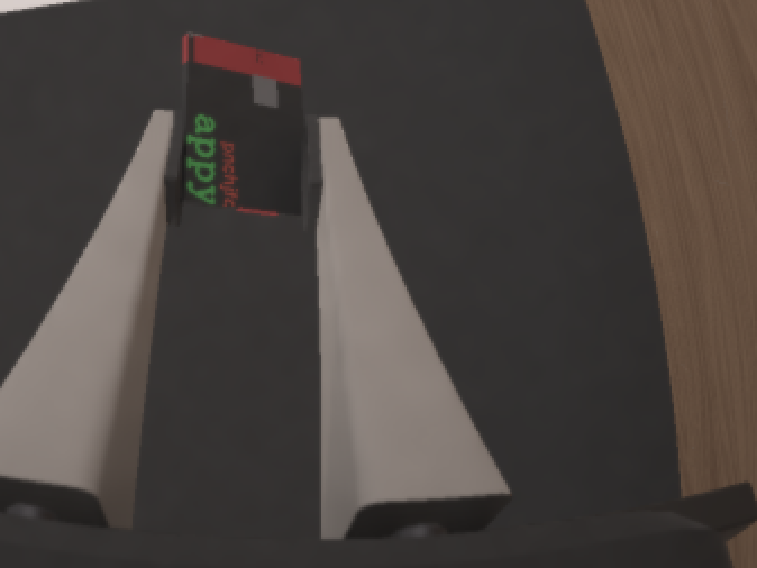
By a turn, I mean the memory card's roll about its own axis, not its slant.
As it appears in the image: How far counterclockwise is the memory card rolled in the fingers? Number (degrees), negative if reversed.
-28
